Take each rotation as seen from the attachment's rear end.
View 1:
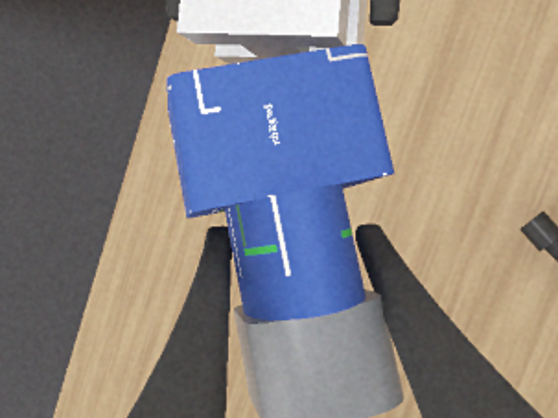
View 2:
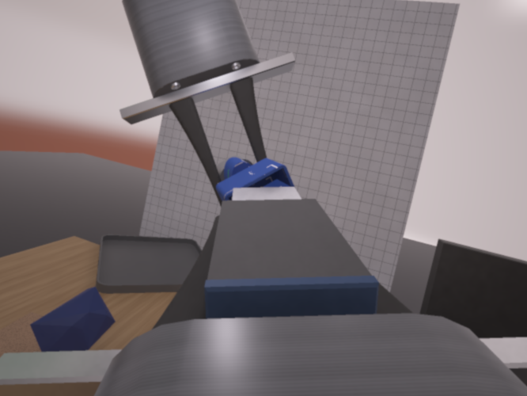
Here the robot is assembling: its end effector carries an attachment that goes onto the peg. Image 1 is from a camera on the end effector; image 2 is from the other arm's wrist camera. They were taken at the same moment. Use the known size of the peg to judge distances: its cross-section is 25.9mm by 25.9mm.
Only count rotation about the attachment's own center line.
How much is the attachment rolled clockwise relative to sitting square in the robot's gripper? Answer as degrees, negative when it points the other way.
+5.9
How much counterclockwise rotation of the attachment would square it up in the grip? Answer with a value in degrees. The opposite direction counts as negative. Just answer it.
+5.9
